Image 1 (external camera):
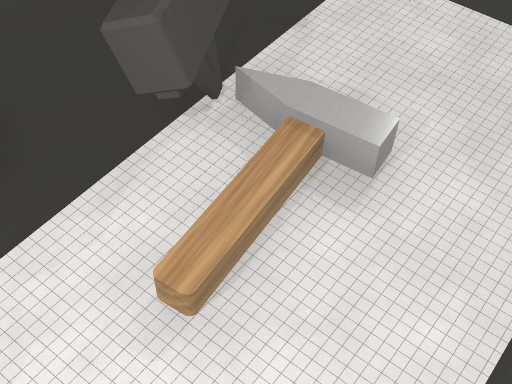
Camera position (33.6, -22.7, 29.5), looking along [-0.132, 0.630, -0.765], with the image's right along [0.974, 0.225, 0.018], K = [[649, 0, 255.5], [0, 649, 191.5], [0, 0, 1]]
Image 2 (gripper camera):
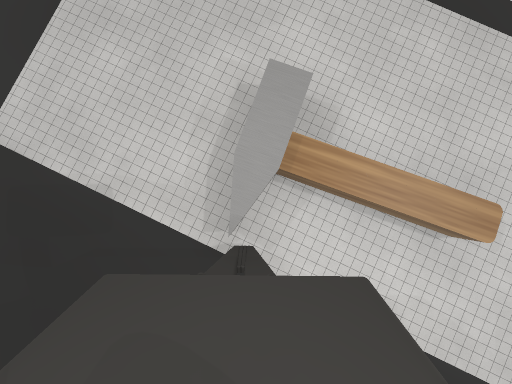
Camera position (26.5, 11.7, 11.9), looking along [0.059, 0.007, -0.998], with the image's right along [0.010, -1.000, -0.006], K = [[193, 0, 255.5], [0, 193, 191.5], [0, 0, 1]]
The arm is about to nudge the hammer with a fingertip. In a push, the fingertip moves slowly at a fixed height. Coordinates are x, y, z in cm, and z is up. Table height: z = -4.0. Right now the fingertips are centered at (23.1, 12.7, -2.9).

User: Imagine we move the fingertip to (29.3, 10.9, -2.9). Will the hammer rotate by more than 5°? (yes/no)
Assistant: yes
